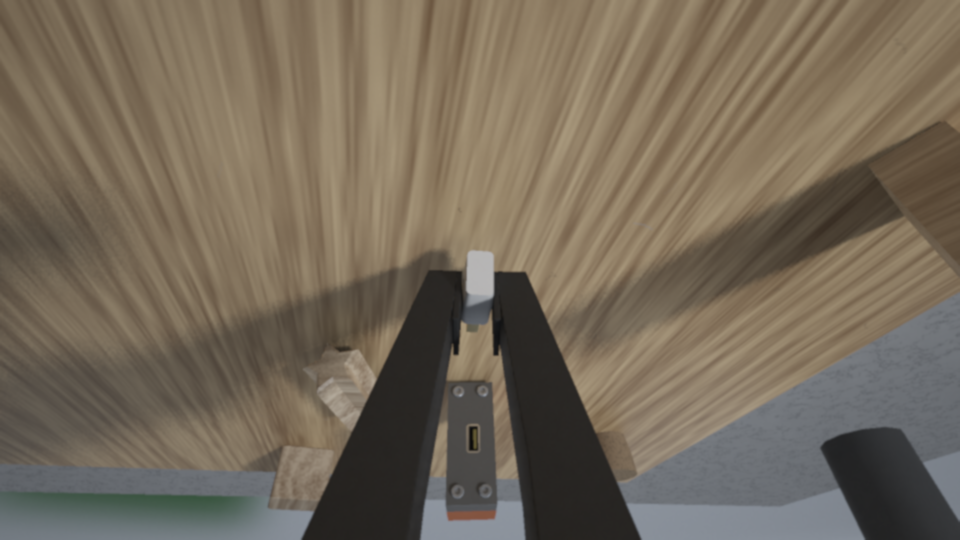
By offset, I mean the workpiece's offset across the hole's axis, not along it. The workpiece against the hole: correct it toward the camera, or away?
toward the camera
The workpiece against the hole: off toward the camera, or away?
away
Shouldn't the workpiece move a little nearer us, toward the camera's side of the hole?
Yes
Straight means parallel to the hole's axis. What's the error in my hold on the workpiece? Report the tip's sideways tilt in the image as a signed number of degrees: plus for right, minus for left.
-5°
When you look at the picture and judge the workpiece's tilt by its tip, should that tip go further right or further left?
The tip should go further right.
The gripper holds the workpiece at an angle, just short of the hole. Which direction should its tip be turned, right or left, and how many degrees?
Right, 5 degrees
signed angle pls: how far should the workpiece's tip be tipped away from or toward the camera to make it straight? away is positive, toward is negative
-5°
